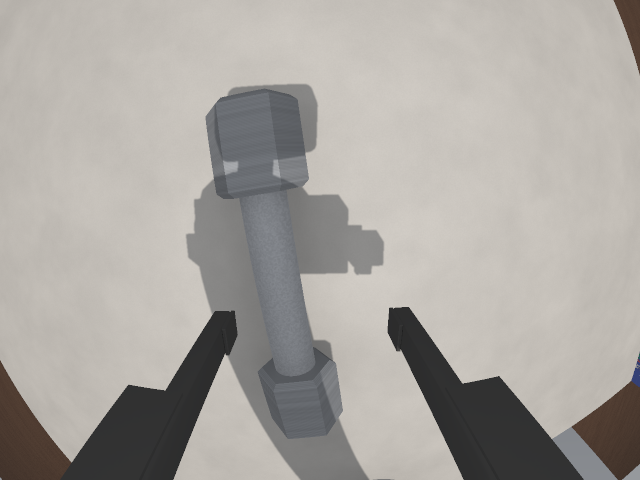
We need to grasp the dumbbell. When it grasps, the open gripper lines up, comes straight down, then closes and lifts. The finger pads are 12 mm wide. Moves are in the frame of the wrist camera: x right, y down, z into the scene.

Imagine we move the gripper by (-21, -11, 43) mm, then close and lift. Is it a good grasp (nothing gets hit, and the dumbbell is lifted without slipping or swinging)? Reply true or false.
true

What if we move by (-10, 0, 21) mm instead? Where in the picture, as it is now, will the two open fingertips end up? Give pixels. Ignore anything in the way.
(228, 310) and (359, 309)

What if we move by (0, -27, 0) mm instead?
(234, 259) and (389, 256)

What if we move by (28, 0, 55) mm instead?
(306, 299) and (412, 295)

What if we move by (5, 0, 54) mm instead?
(268, 299) and (376, 296)

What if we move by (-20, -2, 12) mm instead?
(202, 309) and (338, 309)

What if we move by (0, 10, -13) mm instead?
(228, 356) and (392, 352)

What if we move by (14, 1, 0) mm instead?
(269, 327) and (419, 321)
